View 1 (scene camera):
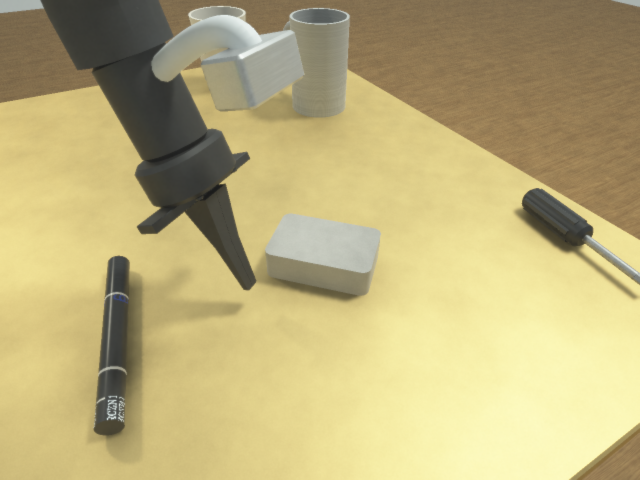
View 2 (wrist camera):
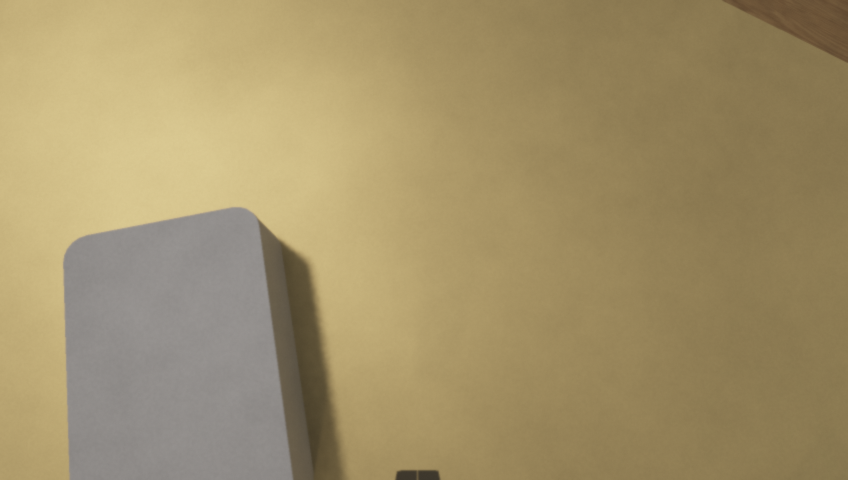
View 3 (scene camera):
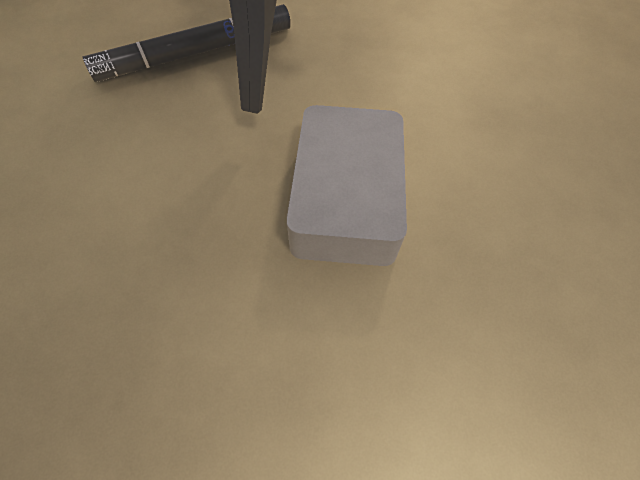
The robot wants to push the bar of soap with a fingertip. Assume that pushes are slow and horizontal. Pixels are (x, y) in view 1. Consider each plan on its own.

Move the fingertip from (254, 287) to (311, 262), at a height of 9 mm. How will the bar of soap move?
It slides, and turns clockwise by about 15° (seen from above).

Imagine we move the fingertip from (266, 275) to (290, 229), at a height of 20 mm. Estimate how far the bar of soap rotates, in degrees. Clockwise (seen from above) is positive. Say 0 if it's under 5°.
39

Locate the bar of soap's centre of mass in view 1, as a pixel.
(324, 252)

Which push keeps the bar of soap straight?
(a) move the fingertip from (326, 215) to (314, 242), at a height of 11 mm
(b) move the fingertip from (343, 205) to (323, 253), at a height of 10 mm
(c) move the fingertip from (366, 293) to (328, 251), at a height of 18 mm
(b)

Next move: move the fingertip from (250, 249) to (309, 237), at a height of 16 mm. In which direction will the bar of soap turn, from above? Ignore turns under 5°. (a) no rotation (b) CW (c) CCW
b

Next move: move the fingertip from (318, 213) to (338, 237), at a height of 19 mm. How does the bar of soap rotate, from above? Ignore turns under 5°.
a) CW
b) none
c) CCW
a

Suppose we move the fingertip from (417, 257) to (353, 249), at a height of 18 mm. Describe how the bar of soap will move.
It slides along with almost no turn.

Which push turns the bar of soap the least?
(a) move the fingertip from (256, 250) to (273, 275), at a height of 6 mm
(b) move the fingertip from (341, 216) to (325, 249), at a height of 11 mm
(b)

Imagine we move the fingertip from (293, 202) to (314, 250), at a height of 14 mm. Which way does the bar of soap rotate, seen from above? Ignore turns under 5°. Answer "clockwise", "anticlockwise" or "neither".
anticlockwise

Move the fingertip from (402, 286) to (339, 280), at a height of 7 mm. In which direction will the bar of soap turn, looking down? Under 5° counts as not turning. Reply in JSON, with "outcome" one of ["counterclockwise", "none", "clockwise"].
{"outcome": "clockwise"}

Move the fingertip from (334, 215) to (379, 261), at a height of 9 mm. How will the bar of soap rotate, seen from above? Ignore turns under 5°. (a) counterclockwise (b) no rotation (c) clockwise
c
